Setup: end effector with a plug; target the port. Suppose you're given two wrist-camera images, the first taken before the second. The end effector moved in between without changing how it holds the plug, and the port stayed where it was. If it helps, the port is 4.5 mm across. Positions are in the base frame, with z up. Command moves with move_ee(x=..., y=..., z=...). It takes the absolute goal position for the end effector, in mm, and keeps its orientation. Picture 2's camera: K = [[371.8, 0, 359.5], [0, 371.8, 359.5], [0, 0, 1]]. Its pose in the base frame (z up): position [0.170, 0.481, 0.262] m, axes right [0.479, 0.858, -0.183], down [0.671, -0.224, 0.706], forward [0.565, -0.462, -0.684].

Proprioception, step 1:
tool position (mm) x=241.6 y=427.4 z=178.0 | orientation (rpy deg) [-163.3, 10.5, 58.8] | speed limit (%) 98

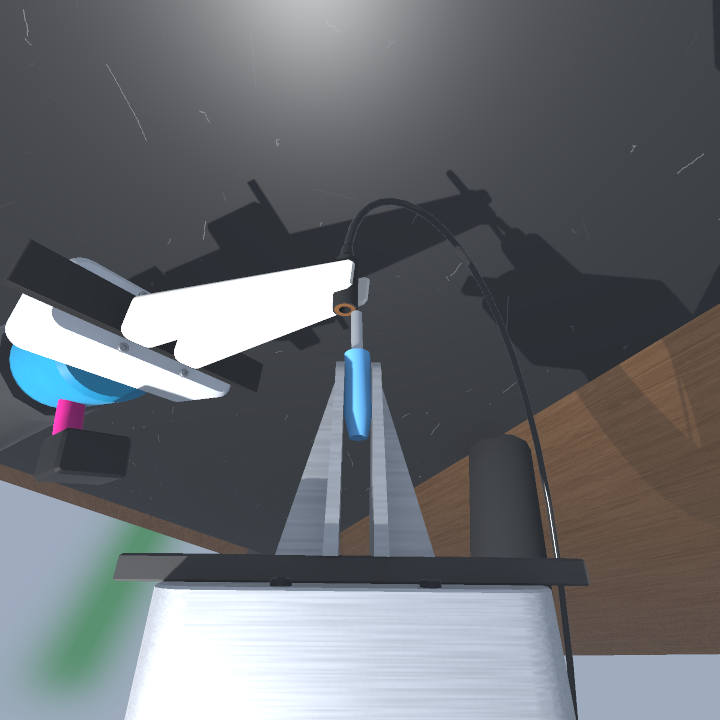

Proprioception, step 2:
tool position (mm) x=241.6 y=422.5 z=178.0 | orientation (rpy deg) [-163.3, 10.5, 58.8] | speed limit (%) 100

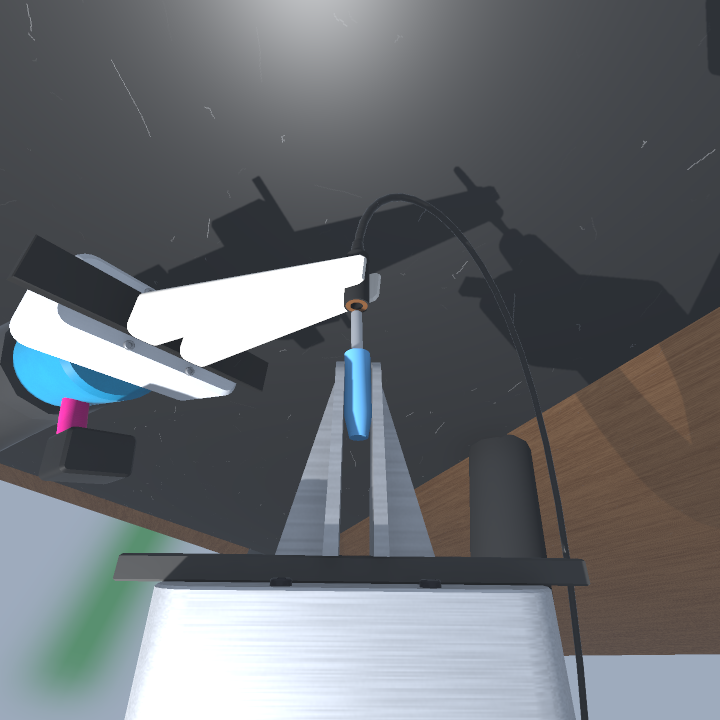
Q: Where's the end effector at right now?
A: x=241.6 y=422.5 z=178.0
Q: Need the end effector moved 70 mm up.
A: move_ee(x=241.6, y=422.5, z=248.0)
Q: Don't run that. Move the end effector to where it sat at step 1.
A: move_ee(x=241.6, y=427.4, z=178.0)
